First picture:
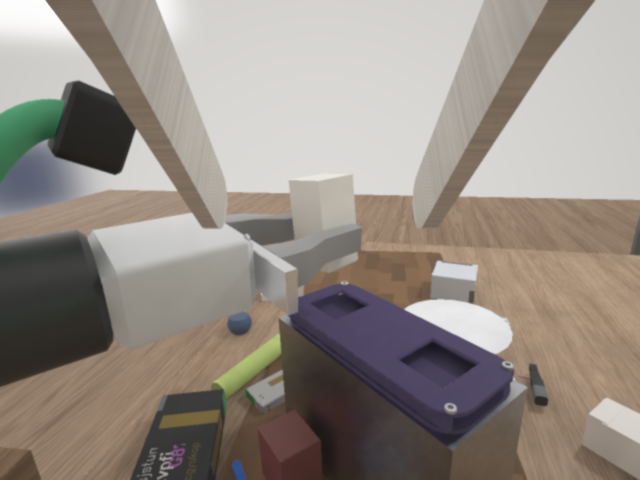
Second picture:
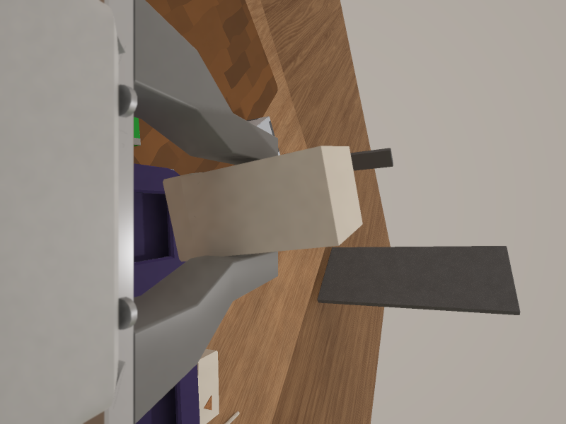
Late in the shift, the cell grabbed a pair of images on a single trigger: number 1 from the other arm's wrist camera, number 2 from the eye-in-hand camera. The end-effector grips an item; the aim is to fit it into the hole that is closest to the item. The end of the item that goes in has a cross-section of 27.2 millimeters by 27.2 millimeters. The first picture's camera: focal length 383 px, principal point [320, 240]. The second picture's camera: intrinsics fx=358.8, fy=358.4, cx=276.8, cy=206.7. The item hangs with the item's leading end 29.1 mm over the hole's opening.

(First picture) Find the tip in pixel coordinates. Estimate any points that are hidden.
[328, 263]
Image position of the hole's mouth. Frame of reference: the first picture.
[338, 303]
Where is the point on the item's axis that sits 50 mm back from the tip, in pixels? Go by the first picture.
[321, 185]
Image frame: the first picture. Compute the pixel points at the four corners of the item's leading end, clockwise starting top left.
[299, 265], [327, 254], [356, 260], [328, 273]
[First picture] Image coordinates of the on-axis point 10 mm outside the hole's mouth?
[338, 289]
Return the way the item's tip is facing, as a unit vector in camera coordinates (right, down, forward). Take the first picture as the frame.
[0.09, 0.96, 0.26]
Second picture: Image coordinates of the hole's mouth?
[147, 226]
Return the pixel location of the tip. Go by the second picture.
[195, 214]
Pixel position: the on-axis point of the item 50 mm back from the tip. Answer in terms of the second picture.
[328, 192]
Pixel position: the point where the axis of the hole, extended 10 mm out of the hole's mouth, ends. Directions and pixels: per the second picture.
[165, 225]
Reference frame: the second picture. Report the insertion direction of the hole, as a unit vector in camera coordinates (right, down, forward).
[-0.90, 0.06, 0.44]
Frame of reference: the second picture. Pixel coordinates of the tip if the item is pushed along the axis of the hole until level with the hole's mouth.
[136, 218]
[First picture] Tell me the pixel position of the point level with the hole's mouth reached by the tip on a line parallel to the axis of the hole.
[329, 303]
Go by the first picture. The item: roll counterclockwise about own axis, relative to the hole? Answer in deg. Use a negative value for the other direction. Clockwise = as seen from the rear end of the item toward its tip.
+8.5
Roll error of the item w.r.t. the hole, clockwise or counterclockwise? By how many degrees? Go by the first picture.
Counterclockwise, 8.5°
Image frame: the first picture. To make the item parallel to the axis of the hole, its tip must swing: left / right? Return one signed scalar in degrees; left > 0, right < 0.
+3.0
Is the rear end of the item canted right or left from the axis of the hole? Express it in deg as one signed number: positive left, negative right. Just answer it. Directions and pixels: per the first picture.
+3.0
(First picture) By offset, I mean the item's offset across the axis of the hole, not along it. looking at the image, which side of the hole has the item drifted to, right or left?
left
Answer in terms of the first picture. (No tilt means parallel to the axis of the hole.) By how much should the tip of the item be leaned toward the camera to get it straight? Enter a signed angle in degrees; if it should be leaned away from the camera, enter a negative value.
-3.4°
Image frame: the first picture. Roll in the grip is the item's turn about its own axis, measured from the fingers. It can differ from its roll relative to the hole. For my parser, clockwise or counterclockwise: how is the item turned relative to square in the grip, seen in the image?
counterclockwise
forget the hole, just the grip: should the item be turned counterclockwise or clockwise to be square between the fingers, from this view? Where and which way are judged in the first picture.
clockwise
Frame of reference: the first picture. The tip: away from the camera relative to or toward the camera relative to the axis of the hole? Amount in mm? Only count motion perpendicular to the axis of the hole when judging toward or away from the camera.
0 mm
